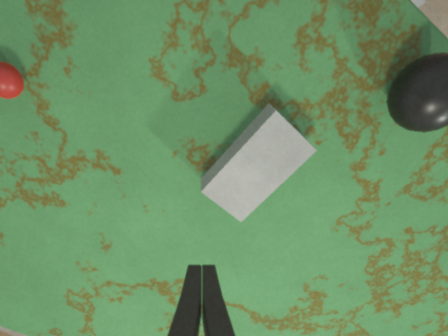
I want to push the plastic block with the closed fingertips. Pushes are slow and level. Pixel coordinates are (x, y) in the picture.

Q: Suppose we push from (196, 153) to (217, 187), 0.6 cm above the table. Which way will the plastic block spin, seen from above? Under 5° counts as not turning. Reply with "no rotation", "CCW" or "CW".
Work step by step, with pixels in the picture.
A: In the picture, it goes mostly down.
The center of mass is at (254, 165).
The push's line passes left of the center of mass.
Pushing down, left of the center of mass, turns it counterclockwise.
Answer: CCW
